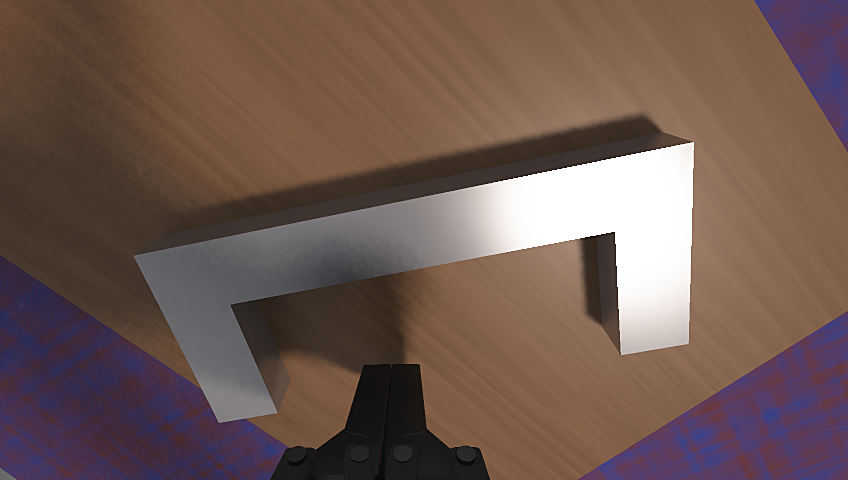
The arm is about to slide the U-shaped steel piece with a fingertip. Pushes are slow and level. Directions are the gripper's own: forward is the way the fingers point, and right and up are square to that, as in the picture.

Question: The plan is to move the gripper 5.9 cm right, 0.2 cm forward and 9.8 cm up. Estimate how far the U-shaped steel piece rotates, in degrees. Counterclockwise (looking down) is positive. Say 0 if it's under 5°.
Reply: 23
